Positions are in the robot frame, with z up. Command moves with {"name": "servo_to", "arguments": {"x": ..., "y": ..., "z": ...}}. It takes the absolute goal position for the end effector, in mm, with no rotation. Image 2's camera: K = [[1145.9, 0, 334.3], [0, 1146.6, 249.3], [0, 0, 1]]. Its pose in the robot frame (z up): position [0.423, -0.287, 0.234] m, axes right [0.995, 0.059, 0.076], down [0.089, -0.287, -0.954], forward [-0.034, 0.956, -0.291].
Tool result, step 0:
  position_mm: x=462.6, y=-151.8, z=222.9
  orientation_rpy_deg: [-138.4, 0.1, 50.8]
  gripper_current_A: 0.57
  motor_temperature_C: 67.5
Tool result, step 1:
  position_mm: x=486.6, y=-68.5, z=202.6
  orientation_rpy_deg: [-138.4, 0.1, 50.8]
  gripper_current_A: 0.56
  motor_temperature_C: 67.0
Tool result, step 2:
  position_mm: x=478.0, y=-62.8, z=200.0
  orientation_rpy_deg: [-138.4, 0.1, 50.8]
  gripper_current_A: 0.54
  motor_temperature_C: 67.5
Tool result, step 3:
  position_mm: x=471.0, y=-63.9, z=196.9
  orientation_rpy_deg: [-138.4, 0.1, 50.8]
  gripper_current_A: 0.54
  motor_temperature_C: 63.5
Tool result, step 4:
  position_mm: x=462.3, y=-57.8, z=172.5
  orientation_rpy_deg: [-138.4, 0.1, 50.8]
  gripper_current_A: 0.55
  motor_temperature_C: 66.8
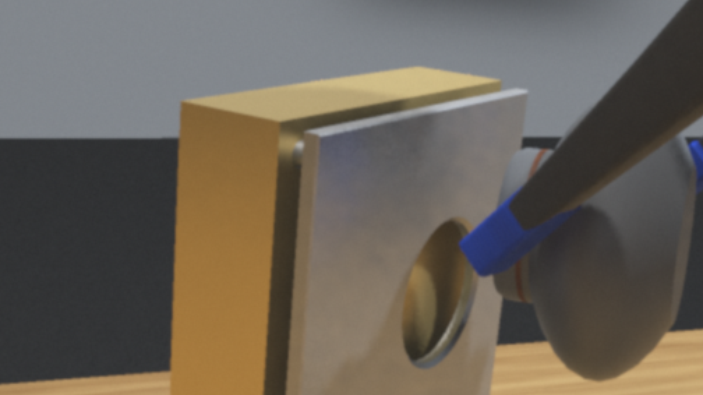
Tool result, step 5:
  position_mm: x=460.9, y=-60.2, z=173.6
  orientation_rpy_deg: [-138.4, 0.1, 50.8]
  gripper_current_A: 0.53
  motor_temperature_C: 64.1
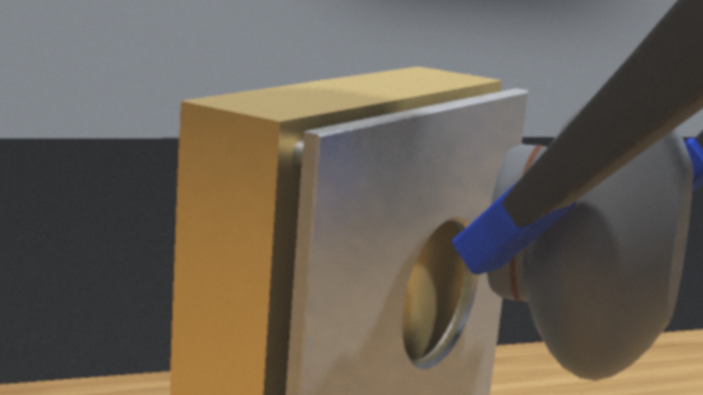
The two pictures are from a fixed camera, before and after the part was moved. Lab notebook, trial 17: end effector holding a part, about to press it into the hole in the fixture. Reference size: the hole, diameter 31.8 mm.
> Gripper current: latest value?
0.53 A
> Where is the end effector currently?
x=460.9, y=-60.2, z=173.6
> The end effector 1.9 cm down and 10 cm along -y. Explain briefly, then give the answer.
Now at x=460.9, y=-60.2, z=173.6
Move by x=0.0, y=-100.0, z=-19.0
x: 460.9 + 0.0 = 460.9
y: -60.2 - 100.0 = -160.2
z: 173.6 - 19.0 = 154.6
=> {"name": "servo_to", "arguments": {"x": 460.9, "y": -160.2, "z": 154.6}}
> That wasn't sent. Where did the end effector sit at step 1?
x=486.6, y=-68.5, z=202.6
